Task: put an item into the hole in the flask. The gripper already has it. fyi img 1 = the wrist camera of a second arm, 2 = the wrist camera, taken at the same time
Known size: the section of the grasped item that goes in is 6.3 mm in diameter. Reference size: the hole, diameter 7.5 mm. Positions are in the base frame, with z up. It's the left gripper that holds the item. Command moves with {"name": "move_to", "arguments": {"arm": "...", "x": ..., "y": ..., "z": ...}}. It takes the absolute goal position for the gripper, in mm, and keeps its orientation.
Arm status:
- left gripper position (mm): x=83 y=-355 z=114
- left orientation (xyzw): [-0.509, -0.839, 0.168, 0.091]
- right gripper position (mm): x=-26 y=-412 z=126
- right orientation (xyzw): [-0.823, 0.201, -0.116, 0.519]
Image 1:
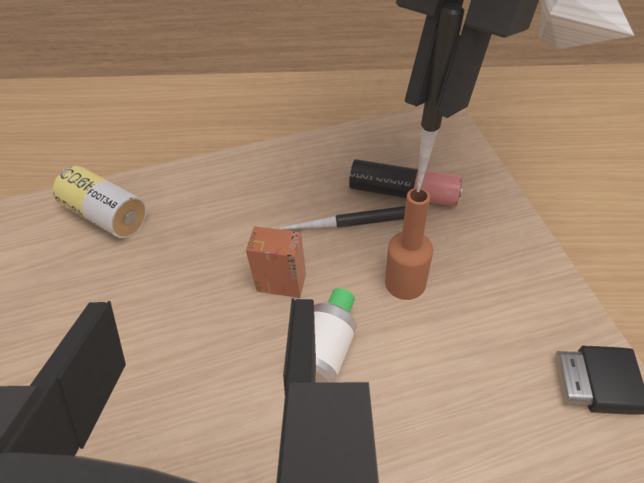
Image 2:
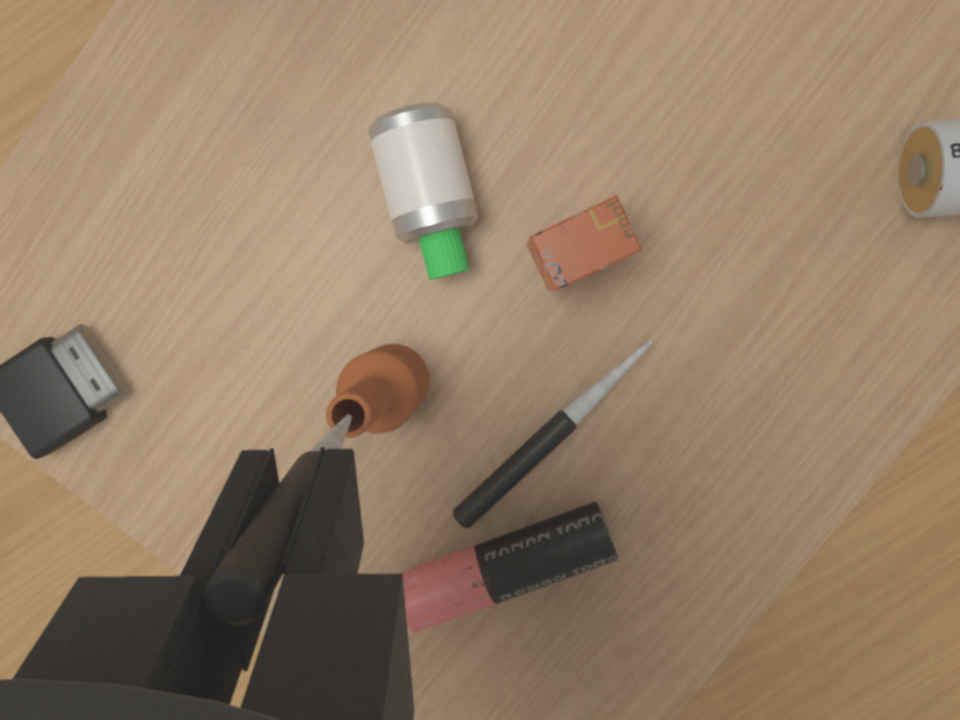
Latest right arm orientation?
[-0.823, 0.201, -0.116, 0.519]
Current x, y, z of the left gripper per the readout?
x=83 y=-355 z=114
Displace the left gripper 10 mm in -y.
{"name": "move_to", "arguments": {"arm": "left", "x": 83, "y": -365, "z": 114}}
